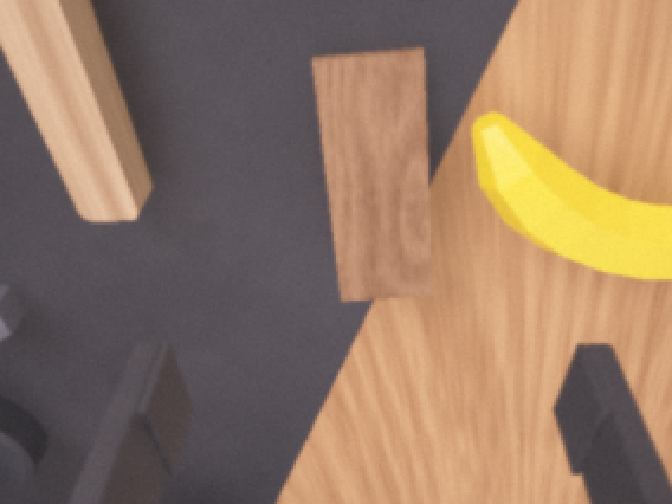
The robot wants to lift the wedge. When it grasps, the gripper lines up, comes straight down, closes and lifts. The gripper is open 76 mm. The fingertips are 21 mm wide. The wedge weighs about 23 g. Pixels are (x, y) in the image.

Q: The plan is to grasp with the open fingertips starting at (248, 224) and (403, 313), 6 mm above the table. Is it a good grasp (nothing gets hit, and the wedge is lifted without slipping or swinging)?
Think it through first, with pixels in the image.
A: Way in: clear.
The fingers overlap it by 19 mm from their tips.
They meet a corner or a slope.
That's too steep for friction to hold.
Answer: No.
